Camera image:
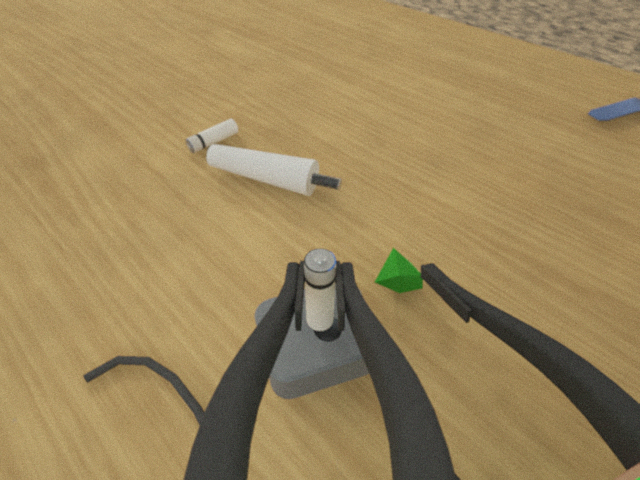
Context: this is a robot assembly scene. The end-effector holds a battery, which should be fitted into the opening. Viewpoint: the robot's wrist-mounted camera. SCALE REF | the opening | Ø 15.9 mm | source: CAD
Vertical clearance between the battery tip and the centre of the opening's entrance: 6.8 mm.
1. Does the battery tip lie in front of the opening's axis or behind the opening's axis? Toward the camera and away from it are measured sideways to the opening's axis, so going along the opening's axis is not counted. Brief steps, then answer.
Tip at [320, 319], opening at [327, 328]
Gap along the axis ≈ 6.8 mm
Pushed straight in, it lands at [320, 325]
Its miss has a component of 2.9 px away from the viewer
Scale that way ≈ 1.62 px/mm
Offset = 2.9 / 1.62 = 1.8 mm
So: behind
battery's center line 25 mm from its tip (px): [320, 292]
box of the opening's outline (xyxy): [313, 316, 342, 341]
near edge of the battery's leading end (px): [319, 331]
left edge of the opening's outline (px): [313, 328]
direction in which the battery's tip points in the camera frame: [0.00, 0.67, 0.74]
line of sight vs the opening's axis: 30 deg
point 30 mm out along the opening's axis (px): [328, 297]
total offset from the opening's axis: 4.7 mm
